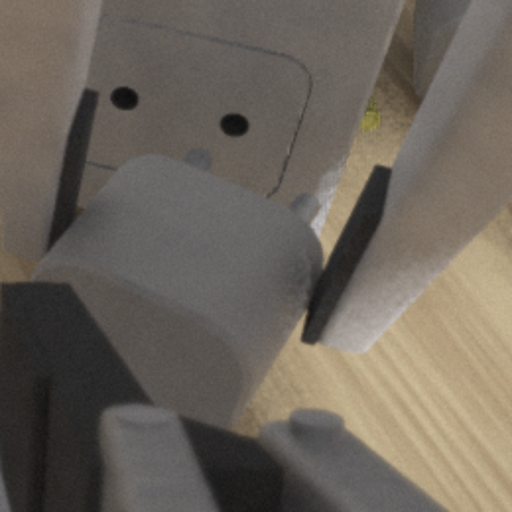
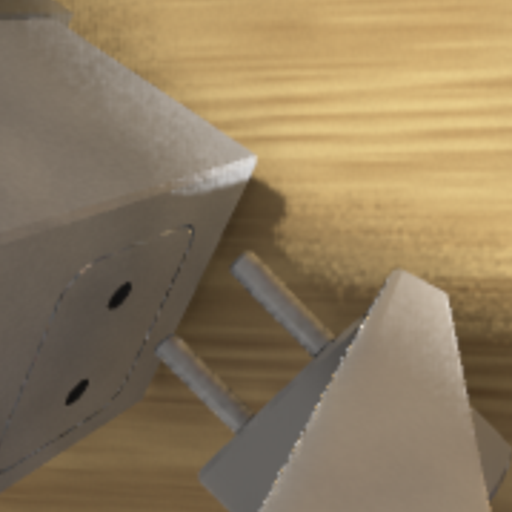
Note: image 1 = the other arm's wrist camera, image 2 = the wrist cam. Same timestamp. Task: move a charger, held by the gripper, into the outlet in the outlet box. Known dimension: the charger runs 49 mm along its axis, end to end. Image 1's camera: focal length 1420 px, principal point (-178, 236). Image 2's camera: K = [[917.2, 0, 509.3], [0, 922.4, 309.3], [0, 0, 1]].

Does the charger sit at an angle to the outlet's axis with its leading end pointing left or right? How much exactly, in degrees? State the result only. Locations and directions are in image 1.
Right, 14 degrees

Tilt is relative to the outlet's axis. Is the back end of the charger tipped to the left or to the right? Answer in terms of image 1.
left

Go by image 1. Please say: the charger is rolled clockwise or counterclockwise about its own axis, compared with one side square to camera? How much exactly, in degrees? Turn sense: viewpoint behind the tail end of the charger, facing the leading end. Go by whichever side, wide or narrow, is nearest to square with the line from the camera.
Counterclockwise, 13 degrees

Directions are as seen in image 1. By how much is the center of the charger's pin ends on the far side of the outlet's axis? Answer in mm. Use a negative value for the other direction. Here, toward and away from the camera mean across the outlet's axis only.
2.8

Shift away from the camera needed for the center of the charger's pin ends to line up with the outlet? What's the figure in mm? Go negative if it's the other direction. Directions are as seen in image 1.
-2.8

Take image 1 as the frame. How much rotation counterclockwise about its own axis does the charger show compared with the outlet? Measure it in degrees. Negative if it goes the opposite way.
-1
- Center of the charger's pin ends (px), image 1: (253, 179)
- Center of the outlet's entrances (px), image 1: (179, 111)
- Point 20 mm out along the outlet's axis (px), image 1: (158, 179)
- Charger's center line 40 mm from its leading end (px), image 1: (153, 318)
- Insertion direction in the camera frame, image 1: [0.35, -0.62, 0.71]
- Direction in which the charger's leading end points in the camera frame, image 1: [0.56, -0.54, 0.62]
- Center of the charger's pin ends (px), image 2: (200, 301)
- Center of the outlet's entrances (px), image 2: (98, 345)
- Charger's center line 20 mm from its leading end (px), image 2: (295, 398)
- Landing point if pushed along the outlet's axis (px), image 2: (143, 262)
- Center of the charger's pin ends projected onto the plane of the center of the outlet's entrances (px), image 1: (261, 144)

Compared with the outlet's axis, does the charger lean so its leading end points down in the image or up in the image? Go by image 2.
Up

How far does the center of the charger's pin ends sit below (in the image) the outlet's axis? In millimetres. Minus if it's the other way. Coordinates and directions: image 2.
-13.6

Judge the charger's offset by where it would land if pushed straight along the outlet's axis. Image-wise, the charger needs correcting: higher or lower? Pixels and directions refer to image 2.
Lower
